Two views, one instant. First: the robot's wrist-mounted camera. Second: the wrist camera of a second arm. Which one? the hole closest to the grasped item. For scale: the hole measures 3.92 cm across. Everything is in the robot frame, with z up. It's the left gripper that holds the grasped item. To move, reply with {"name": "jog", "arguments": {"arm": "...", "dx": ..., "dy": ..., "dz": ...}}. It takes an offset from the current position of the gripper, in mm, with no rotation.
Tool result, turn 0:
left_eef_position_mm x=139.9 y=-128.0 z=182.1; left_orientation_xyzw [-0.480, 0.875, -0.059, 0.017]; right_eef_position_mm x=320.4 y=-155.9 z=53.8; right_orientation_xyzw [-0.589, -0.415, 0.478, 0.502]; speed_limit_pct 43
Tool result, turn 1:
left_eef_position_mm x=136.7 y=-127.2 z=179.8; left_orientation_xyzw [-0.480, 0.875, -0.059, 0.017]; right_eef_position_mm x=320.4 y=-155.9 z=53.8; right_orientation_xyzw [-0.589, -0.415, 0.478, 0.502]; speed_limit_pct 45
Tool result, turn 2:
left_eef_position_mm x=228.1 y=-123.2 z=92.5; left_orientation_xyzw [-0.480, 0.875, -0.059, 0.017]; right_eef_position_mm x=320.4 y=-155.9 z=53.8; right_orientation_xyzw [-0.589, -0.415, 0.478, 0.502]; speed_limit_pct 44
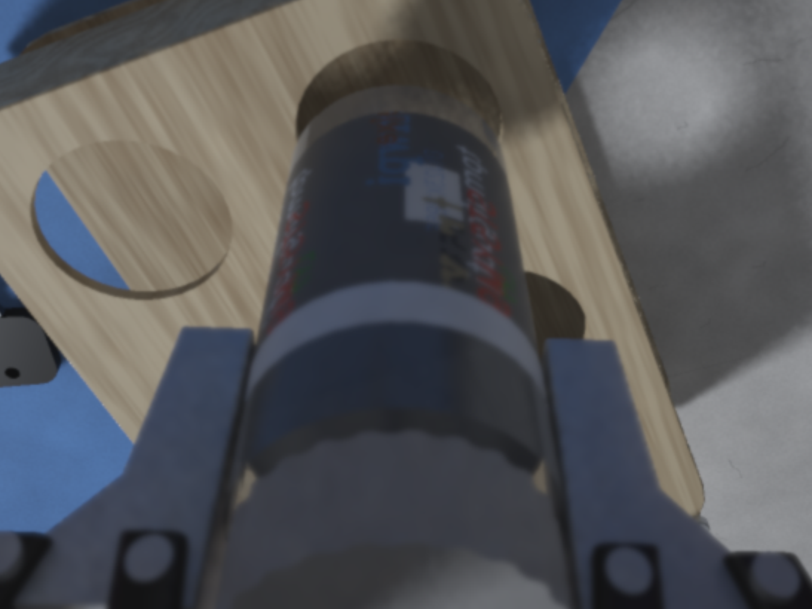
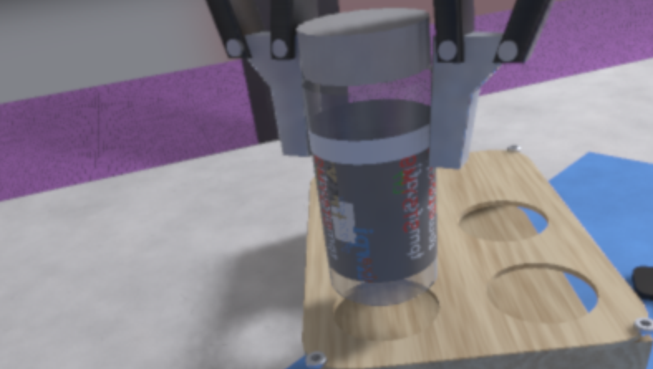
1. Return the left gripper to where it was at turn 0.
{"name": "jog", "arguments": {"arm": "left", "dx": -88.2, "dy": -4.8, "dz": 89.6}}
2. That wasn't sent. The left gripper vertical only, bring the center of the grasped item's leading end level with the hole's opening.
{"name": "jog", "arguments": {"arm": "left", "dx": 0.0, "dy": 0.0, "dz": -12.3}}
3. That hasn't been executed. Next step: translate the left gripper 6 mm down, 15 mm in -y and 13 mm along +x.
{"name": "jog", "arguments": {"arm": "left", "dx": 13.0, "dy": -15.0, "dz": -6.0}}
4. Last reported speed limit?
44%
